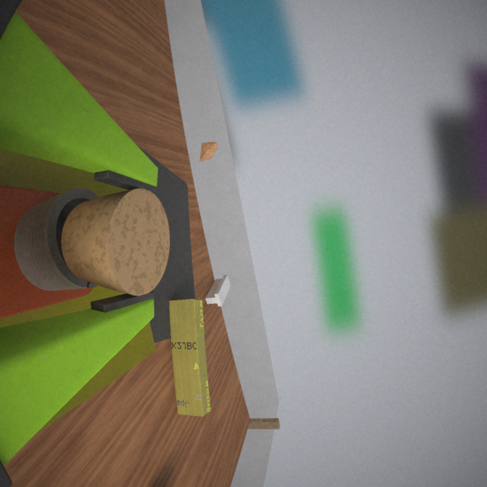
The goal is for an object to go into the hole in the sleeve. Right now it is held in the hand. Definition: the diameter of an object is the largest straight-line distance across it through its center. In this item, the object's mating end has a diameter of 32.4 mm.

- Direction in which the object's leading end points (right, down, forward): [-0.97, -0.02, 0.25]
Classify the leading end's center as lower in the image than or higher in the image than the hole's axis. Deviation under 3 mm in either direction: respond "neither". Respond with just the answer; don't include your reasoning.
neither
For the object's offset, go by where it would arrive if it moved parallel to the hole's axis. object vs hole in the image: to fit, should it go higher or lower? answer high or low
high
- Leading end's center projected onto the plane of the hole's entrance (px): (74, 244)
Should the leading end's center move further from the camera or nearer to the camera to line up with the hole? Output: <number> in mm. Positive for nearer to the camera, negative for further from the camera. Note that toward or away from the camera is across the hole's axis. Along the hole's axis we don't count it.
-7.5
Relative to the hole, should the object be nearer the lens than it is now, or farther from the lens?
Farther
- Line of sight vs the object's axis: 44 degrees
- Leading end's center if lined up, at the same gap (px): (103, 233)
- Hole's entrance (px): (86, 237)
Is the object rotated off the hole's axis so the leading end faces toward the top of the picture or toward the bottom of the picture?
Up
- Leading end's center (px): (91, 240)
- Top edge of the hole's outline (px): (79, 197)
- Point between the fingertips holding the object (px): (148, 242)
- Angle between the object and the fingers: 90 degrees
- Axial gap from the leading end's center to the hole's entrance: 9.7 mm
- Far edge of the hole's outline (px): (111, 231)
